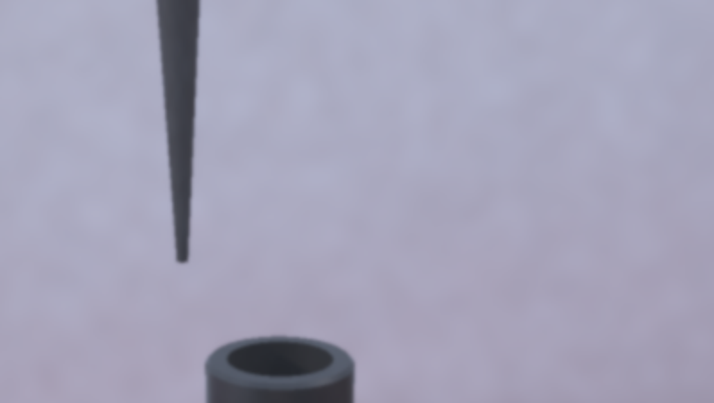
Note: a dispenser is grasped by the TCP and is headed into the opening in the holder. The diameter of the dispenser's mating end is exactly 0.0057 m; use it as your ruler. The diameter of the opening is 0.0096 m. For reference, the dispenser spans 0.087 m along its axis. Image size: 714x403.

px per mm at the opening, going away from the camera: 3.8
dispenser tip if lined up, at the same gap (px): (280,279)
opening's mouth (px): (280,358)
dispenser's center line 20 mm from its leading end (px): (178,43)
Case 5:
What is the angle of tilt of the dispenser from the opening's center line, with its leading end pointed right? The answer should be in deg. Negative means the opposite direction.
0.0
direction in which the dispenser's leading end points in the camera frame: [0.00, 0.97, 0.25]
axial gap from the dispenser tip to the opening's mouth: 7 mm
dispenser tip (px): (182,261)
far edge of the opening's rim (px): (277,341)
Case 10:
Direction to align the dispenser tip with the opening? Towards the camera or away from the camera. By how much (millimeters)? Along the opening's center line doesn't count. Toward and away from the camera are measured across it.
towards, 6 mm
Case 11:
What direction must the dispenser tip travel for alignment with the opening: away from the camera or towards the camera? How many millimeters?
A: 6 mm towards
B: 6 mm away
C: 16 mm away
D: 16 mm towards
A
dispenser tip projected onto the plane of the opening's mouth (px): (183,337)
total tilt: 0.0°
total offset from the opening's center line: 11 mm
